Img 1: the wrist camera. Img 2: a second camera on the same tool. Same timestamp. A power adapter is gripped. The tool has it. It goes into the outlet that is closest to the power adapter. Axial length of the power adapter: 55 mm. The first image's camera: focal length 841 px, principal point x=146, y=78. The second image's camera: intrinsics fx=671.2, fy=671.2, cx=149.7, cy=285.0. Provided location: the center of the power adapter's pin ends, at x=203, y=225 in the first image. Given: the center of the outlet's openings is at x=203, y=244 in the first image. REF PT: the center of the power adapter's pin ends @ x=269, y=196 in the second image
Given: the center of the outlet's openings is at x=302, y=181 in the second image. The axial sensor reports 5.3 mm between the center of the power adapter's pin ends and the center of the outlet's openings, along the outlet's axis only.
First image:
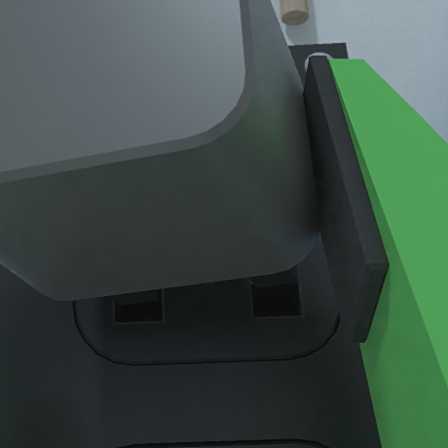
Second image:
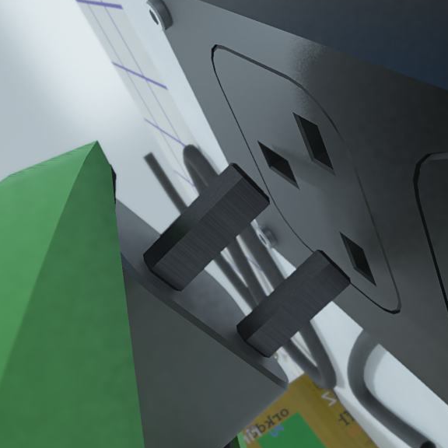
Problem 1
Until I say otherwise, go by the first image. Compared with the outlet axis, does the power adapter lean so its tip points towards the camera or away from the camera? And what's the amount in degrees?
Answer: Towards, 4 degrees
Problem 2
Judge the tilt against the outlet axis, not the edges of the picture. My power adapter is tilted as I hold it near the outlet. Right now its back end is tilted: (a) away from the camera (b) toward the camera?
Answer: a
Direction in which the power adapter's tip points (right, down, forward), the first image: [0.34, 0.52, 0.78]
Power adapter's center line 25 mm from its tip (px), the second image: x=157, y=307
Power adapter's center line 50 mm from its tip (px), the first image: x=76, y=55
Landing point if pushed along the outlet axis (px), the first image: x=203, y=236
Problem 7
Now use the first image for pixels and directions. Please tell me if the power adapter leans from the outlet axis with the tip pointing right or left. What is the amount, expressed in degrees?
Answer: Right, 17 degrees
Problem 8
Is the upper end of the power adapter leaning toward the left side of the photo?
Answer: Yes
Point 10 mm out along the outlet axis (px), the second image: x=248, y=218
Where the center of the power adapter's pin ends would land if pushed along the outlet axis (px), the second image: x=297, y=177
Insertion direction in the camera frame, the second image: [0.83, -0.56, 0.01]
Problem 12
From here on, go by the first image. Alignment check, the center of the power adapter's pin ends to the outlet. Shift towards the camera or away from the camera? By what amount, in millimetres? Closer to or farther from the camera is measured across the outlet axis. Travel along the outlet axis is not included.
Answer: Towards, 1.4 mm
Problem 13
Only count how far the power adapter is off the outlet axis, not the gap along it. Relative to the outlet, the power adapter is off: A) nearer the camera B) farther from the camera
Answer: B
